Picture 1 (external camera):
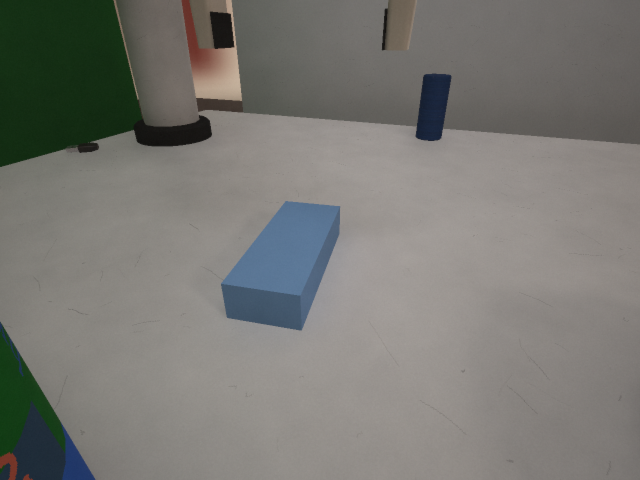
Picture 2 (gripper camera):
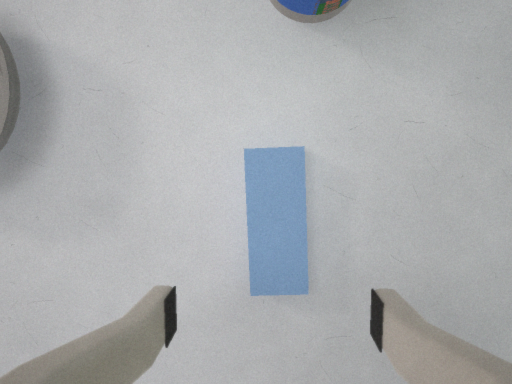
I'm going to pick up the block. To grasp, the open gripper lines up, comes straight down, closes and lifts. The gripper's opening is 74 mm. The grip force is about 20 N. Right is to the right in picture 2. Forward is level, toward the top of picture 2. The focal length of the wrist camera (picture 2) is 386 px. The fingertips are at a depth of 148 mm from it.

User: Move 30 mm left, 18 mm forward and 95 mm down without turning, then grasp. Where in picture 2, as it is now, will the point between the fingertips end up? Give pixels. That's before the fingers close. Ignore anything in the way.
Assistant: (225, 218)

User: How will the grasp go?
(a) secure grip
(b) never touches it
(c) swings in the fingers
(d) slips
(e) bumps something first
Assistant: e

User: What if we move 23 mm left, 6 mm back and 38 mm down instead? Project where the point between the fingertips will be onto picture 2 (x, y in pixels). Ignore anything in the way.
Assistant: (224, 288)

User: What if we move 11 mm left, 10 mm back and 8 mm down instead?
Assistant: (244, 323)

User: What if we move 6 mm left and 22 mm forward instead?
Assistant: (256, 252)

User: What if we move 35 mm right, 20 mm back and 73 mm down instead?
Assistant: (332, 291)
